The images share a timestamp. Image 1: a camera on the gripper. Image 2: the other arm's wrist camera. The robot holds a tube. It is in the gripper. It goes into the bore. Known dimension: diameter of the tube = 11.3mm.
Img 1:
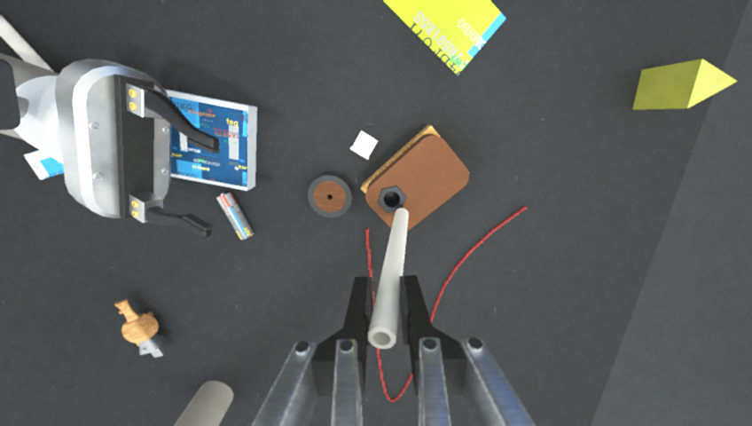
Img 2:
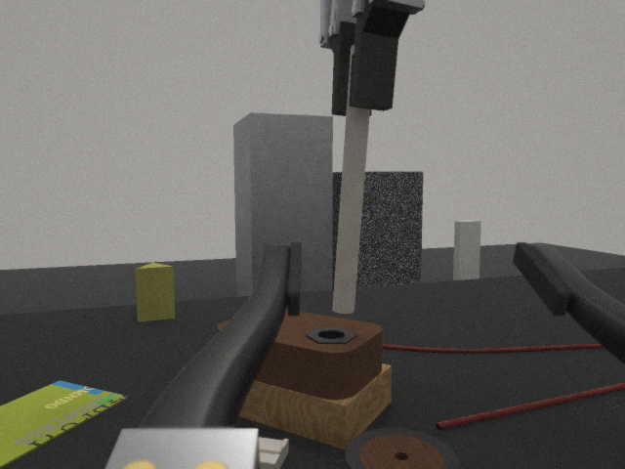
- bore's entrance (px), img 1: [391, 199]
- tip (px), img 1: [401, 214]
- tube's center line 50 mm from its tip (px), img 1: [397, 242]
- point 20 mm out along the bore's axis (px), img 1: [392, 207]
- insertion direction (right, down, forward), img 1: [0.05, -0.34, 0.94]
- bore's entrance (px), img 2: [331, 334]
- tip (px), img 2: [343, 310]
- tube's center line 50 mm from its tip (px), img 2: [350, 215]
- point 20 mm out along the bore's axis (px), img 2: [331, 295]
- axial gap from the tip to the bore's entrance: 9 mm
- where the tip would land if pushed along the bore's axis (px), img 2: [343, 327]
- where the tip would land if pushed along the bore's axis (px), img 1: [401, 210]

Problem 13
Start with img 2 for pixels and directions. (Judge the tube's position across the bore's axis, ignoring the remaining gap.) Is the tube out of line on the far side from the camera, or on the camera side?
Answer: On the far side from the camera, 11 mm.

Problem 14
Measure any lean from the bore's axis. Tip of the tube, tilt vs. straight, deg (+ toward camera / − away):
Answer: -5°

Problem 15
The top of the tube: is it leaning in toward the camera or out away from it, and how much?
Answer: In toward the camera, 5 degrees

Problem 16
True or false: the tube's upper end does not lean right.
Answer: false

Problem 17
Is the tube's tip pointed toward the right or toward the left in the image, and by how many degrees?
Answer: Toward the left, 4°
